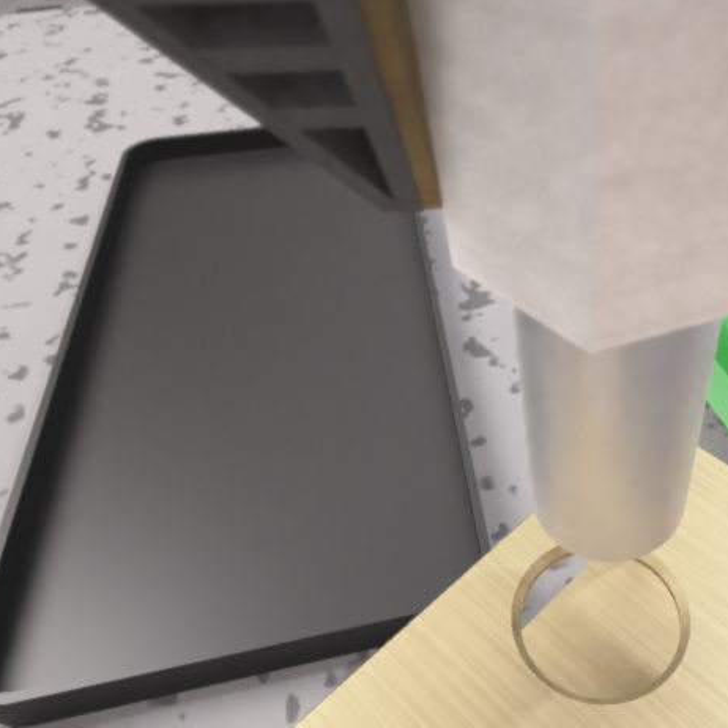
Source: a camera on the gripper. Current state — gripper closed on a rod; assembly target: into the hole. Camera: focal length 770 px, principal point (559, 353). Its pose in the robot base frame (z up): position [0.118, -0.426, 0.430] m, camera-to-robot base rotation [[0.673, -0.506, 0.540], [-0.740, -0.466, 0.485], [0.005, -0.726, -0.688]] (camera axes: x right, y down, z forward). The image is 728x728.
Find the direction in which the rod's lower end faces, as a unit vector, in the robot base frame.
[0.09, 0.04, -0.99]

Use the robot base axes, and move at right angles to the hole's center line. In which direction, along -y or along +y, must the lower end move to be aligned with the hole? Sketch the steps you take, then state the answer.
Move right ≈ 0.4 mm, along [0.58, -0.81, 0.00]
Move to the far side ≈ -8.4 mm, along [0.81, 0.58, 0.00]
y: 0.4 × -0.81 + -8.4 × 0.58 = -5.2 mm
Answer: -y

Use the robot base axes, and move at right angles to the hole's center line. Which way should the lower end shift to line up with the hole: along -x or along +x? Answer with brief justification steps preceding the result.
Move right ≈ 0.4 mm, along [0.58, -0.81, 0.00]
Move to the far side ≈ -8.4 mm, along [0.81, 0.58, 0.00]
x: 0.4 × 0.58 + -8.4 × 0.81 = -6.6 mm
Answer: -x

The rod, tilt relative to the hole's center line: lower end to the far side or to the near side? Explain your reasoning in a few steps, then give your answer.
Lower end at (608, 490)
50 mm back along its center line: (617, 270)
If it were straight, that would be at (628, 244)
The difference has a component of 24.7 px to the near side
At about 4.93 px/mm, that's 24.7 / 4.93 = 5.0 mm
Its rear end leans asin(5.0 / 50) = 6° that way, so its lower end points to the far side
Answer: Far side

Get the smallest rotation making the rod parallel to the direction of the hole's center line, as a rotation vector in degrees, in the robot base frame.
[-2, 5, 0]

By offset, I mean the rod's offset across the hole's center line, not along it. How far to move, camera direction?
8.4 mm toward the camera.

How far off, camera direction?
8.4 mm too far from the camera.

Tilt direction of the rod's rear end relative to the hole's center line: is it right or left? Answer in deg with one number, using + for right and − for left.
-1

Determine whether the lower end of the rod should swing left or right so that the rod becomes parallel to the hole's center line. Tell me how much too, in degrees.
Left, 1°
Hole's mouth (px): (600, 613)
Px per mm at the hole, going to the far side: 5.1
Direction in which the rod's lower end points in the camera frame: [0.03, 0.66, 0.76]
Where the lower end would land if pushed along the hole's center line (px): (601, 572)
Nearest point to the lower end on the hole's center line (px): (607, 533)
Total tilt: 6°
